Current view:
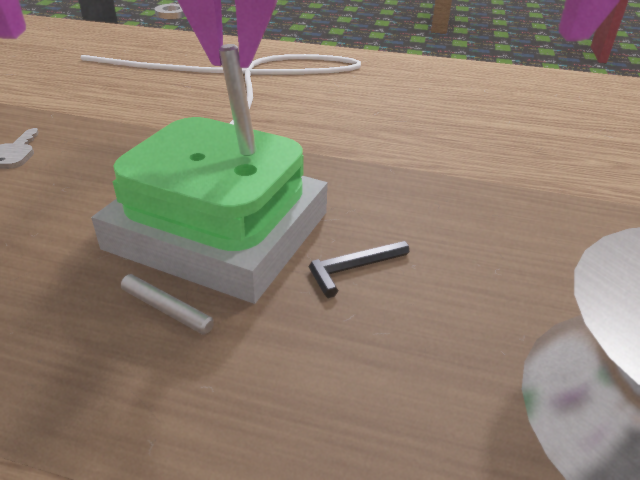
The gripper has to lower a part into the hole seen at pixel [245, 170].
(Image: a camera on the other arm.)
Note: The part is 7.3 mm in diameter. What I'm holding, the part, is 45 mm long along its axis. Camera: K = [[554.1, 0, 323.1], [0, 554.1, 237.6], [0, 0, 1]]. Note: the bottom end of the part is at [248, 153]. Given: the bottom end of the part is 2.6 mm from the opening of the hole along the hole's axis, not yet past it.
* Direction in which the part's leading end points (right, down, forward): [0.10, 0.82, 0.56]
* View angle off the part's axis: 66 degrees
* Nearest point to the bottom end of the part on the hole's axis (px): [245, 164]
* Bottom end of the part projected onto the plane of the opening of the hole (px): [249, 158]

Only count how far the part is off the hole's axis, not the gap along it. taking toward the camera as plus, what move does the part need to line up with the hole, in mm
+9.2 mm

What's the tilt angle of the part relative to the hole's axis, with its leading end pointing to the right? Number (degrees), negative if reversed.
7

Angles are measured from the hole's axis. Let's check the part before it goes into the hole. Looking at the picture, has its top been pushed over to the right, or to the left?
Left

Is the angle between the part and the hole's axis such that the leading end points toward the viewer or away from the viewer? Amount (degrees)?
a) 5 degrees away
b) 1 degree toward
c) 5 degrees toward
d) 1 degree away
c

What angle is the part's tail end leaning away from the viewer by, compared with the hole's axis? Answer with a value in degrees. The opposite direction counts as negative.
5
